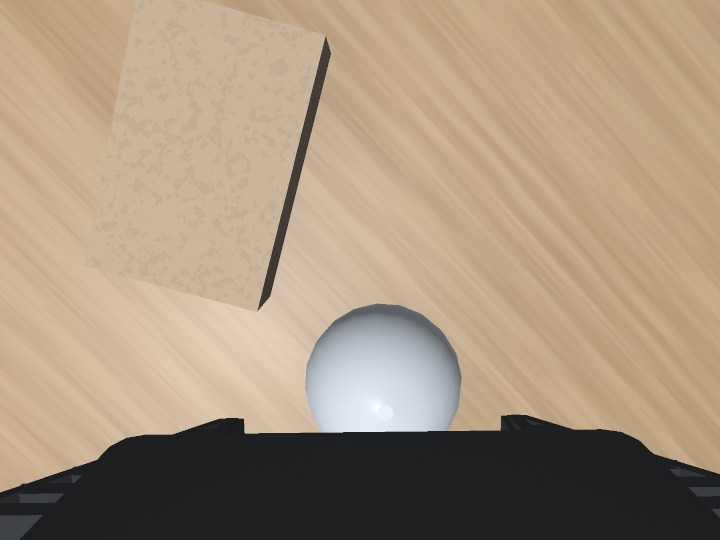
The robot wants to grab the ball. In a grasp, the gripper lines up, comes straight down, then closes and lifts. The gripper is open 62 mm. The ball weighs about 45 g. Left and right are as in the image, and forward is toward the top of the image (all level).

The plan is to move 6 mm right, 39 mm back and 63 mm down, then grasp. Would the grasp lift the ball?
No
